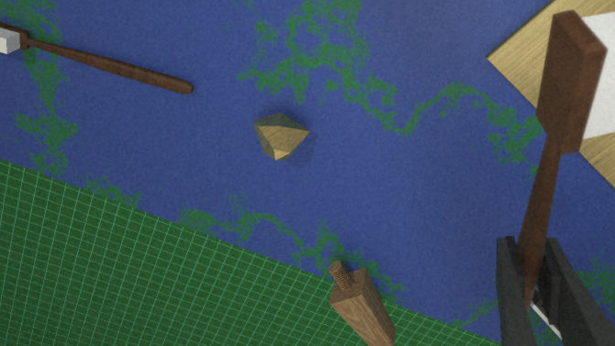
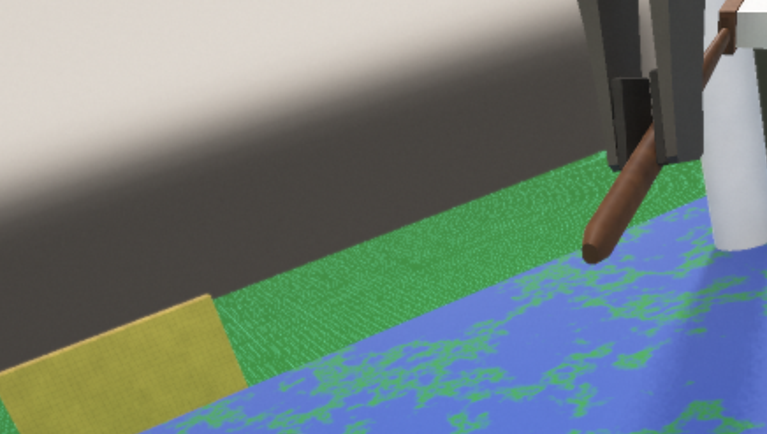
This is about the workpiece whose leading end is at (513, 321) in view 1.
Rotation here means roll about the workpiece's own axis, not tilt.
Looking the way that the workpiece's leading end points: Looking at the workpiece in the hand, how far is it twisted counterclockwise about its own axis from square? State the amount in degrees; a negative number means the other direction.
16

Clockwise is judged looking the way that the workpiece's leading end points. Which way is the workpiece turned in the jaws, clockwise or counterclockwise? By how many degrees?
Counterclockwise, 16°

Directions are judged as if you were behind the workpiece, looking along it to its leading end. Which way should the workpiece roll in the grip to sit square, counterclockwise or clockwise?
Clockwise
